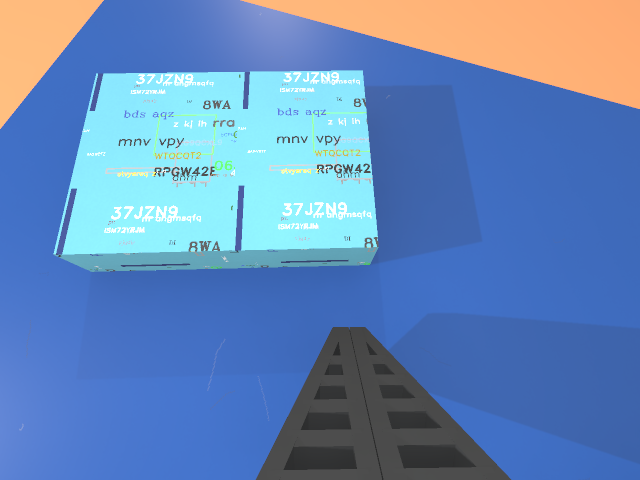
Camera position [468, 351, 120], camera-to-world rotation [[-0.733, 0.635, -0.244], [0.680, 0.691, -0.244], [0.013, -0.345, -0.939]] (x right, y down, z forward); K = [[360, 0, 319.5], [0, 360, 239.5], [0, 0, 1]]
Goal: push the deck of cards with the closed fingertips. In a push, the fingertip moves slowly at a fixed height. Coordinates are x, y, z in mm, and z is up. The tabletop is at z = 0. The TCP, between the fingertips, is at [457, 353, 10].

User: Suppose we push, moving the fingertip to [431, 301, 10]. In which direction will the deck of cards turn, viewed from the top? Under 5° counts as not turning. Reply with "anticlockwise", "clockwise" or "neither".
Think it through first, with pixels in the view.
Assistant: The push goes from [348, 353] to [296, 182].
In the view, it goes mostly up.
The center of mass is at [231, 168].
The push's line passes right of the center of mass.
Pushing up, right of the center of mass, turns it counterclockwise.
Answer: anticlockwise

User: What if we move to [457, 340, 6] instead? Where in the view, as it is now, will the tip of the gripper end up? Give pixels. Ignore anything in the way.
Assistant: [316, 320]
